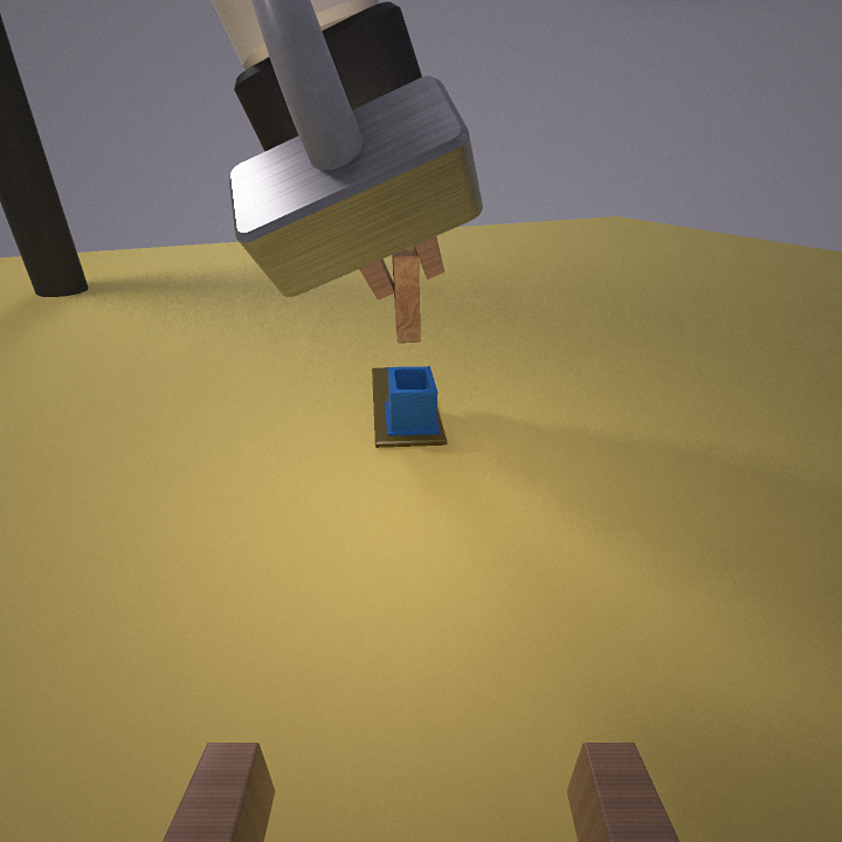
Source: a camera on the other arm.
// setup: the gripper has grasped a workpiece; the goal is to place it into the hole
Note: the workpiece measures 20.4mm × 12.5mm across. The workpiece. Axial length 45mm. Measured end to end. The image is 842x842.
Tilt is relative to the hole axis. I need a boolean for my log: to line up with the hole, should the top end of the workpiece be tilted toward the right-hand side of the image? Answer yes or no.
yes

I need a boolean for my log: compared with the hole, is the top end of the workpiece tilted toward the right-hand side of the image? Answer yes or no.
no

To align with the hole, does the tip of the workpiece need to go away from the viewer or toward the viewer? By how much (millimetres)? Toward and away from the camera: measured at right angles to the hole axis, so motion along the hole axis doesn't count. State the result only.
toward, 21 mm

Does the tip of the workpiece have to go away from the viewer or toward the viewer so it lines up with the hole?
toward
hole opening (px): (411, 378)
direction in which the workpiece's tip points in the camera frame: [0.02, 0.83, 0.56]
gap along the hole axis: 16 mm
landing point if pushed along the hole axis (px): (407, 363)
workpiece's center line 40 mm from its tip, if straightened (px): (408, 260)
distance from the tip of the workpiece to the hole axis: 21 mm
